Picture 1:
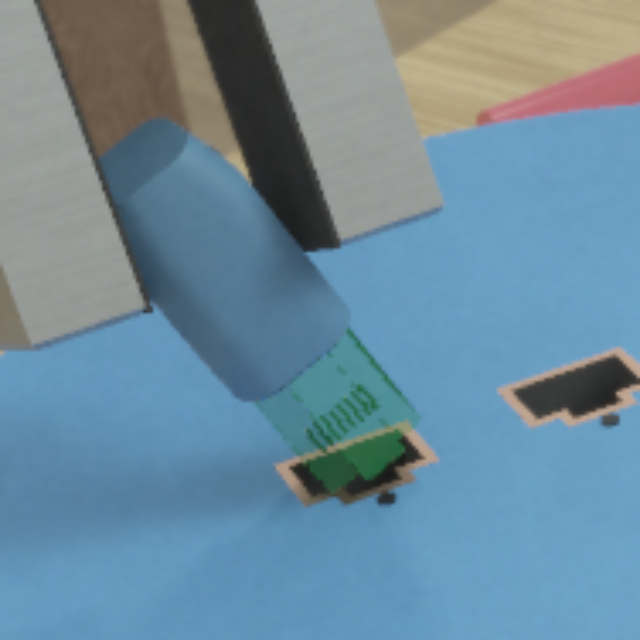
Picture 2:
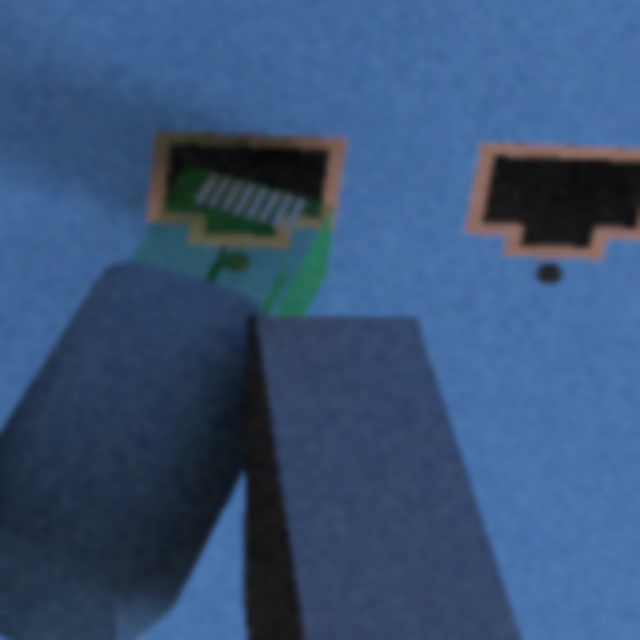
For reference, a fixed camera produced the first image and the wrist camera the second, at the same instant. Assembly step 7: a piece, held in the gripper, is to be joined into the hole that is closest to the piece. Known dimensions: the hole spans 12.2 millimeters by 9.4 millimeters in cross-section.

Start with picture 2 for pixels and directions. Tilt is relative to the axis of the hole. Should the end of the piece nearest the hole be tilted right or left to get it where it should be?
left

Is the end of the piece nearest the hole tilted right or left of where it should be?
right

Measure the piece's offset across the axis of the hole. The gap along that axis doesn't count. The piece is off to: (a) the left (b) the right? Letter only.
b

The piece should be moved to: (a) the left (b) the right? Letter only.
a

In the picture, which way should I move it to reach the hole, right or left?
left

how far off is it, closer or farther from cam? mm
farther, 1.5 mm

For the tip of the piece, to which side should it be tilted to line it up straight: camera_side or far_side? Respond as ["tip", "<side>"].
["tip", "camera_side"]

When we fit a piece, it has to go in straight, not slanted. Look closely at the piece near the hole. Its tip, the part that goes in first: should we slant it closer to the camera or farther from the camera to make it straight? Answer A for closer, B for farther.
A
